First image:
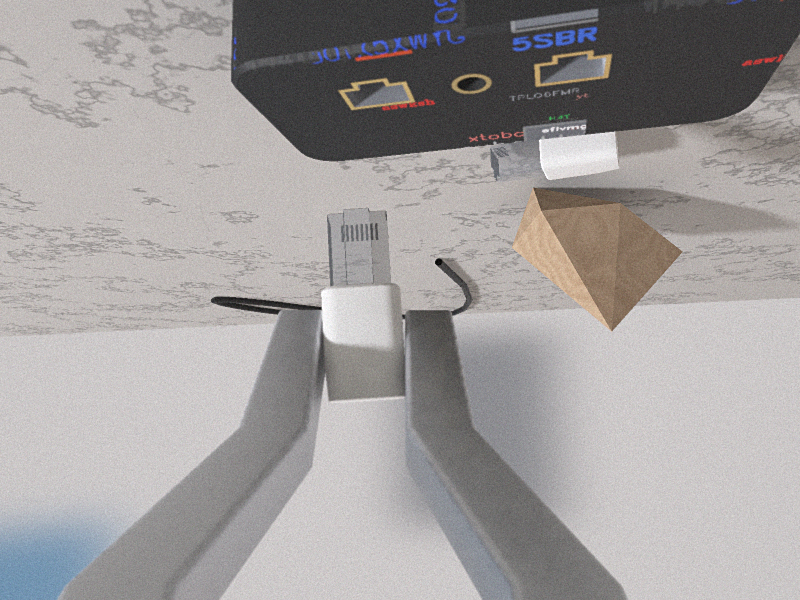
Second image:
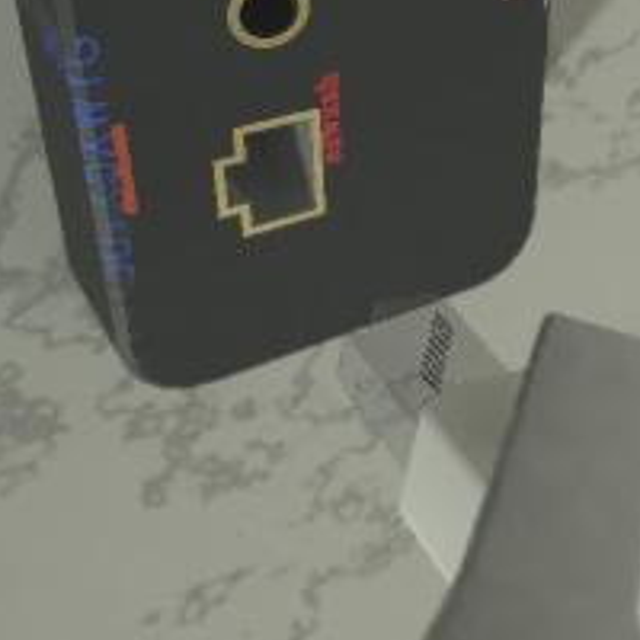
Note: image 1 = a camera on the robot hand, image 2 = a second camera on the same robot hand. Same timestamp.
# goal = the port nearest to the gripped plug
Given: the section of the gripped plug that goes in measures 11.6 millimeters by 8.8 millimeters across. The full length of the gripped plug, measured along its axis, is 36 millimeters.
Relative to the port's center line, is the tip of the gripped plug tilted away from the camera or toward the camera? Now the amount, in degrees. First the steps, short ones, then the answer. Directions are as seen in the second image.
Tip at (394, 345)
10 mm back along its center line: (444, 407)
If it were straight, that would be at (445, 410)
The difference has a component of 3.4 px toward the camera
At about 6.62 px/mm, that's 3.4 / 6.62 = 0.5 mm
Its tail end leans asin(0.5 / 10) = 3° that way, so its tip points away from the camera
So: Away, 3 degrees
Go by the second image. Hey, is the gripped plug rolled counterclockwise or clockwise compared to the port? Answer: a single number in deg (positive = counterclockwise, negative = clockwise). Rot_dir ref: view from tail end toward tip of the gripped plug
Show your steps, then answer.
Across its tip, its midline runs from (350, 353) to (436, 337)
Matched to the port, that would run from (350, 361) to (437, 329)
So it's rolled about 13° clockwise
So: -13
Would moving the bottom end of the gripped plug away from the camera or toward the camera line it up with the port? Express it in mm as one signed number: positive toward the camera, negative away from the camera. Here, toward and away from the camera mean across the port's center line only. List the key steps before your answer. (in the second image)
The second image: tip at (394, 345), port at (281, 172)
The first image: tip at (357, 216), port at (377, 96)
Let g be the gap along the axis, d the offset away from the second image's camera, and s the offset to the right in the second image
s ≈ -1.7 mm
In the second image it looks 19.3 mm out along the axis: 0.65 g + 0.76 d + 0.01 s = 19.3
In the first image it looks -4.3 mm across the axis (right is positive): -0.76 d + 0.65 s = -4.3
Solving: g = 24.8 mm, d = 4.2 mm
So: 4.2
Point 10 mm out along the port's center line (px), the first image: (378, 142)
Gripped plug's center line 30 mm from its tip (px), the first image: (366, 367)
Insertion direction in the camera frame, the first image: [-0.02, -0.99, 0.17]
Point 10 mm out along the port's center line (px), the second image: (322, 224)
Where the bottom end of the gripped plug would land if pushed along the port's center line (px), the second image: (285, 206)
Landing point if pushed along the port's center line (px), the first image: (356, 99)
